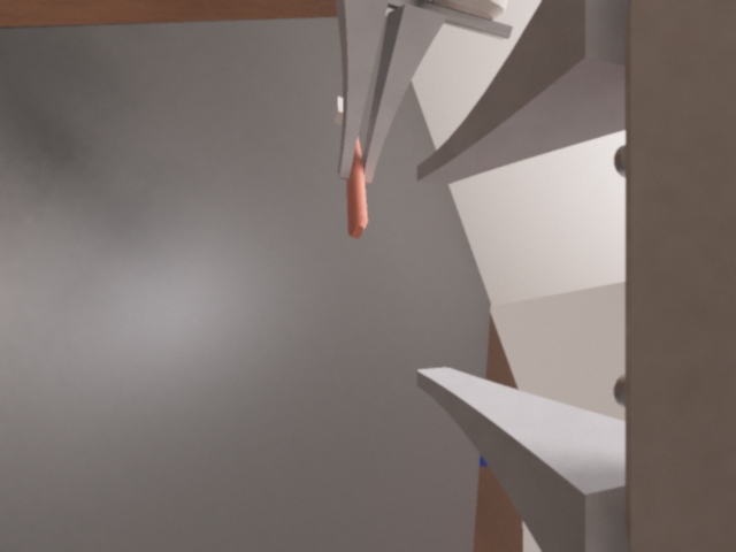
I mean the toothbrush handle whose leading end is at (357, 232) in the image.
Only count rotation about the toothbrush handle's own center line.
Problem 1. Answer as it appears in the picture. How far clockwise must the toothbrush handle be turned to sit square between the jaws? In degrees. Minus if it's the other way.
-6
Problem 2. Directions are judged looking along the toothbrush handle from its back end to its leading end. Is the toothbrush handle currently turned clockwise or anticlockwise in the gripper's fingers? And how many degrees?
anticlockwise, 6°
